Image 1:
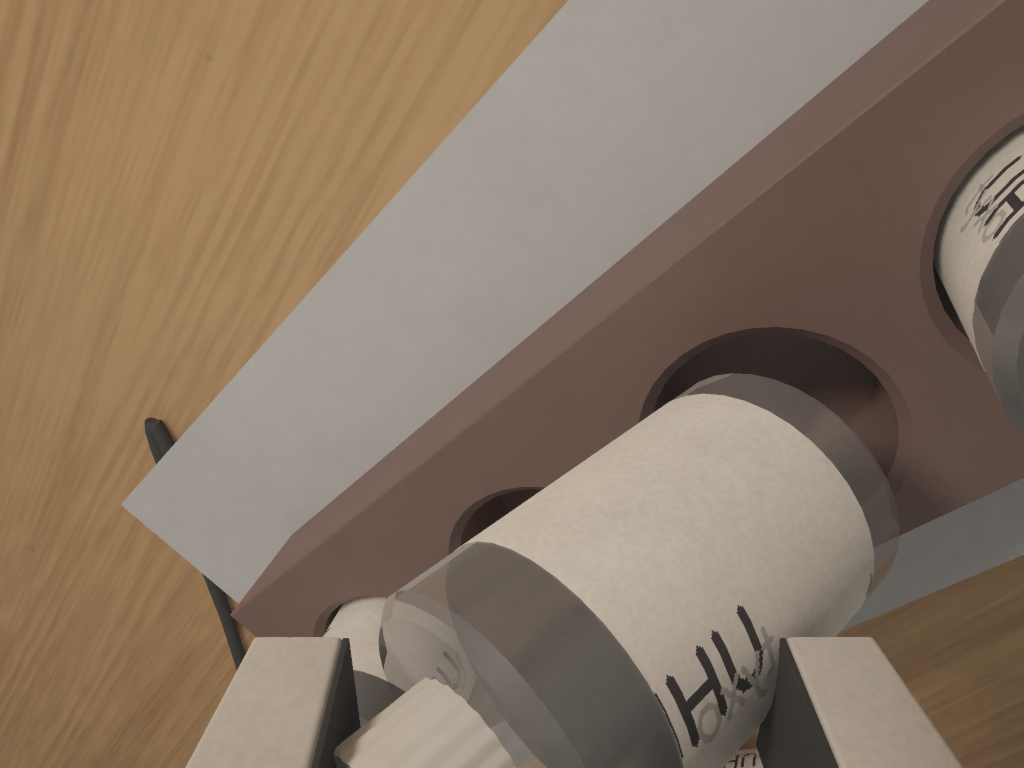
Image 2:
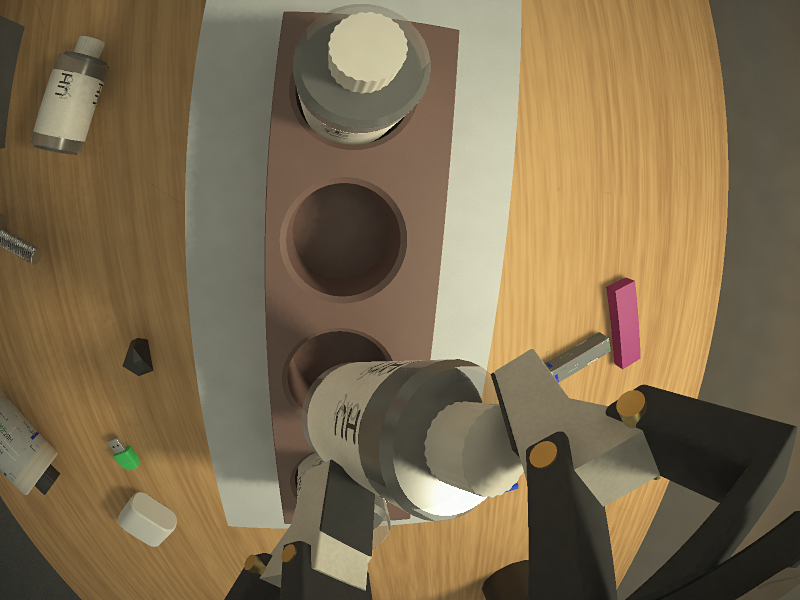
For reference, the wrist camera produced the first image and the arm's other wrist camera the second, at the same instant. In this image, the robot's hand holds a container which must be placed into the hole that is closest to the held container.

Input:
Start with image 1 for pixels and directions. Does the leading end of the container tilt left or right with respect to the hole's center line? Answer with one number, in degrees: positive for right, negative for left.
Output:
31.5
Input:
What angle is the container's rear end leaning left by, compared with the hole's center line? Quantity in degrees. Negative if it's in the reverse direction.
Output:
31.5
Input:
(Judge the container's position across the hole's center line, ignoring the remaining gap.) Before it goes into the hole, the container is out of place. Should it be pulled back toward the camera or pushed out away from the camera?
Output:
Pushed out
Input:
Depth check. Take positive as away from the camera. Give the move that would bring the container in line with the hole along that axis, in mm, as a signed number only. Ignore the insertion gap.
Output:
+5.1
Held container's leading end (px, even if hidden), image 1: (776, 484)
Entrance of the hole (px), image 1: (769, 445)
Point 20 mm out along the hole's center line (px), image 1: (769, 520)
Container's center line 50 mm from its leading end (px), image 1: (533, 700)
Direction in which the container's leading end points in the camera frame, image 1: [0.73, -0.42, 0.54]
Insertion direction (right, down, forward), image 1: [0.27, -0.49, 0.83]
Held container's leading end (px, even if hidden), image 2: (351, 415)
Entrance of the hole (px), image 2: (339, 381)
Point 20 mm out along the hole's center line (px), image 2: (342, 409)
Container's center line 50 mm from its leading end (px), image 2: (436, 438)
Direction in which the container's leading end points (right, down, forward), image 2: [-0.50, 0.15, 0.85]
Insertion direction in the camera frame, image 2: [-0.19, -0.28, 0.94]
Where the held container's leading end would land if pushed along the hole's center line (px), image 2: (348, 390)
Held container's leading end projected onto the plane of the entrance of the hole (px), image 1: (775, 420)
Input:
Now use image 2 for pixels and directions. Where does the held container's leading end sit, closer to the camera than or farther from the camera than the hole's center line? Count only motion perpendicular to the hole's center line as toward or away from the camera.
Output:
Farther
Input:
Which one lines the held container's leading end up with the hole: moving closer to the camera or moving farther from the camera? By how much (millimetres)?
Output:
Closer, 4.2 mm
